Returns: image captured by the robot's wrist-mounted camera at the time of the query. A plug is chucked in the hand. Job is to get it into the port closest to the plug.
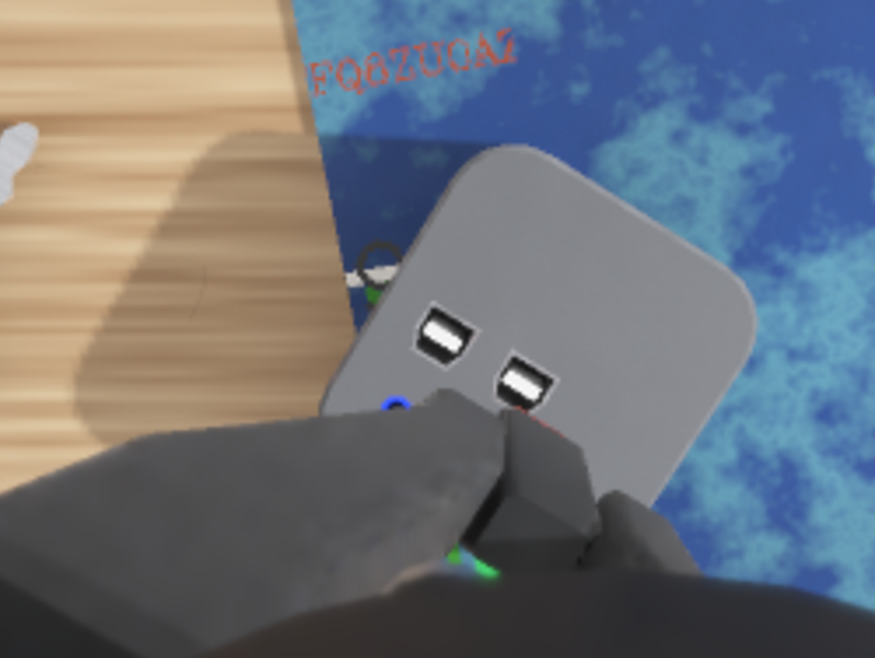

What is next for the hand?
It's lined up and straight, so slide it straight in.
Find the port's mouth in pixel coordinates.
(522, 386)
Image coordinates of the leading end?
(525, 442)
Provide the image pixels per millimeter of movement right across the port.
5.9
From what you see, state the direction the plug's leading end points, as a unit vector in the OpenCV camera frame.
[0.00, -0.17, 0.99]
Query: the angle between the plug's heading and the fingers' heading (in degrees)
0.7
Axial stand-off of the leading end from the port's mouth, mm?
Unclear when looking along the axis: roughly 34 to 58 mm. A look from the side would settle it.
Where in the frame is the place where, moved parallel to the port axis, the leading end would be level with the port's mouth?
(521, 386)
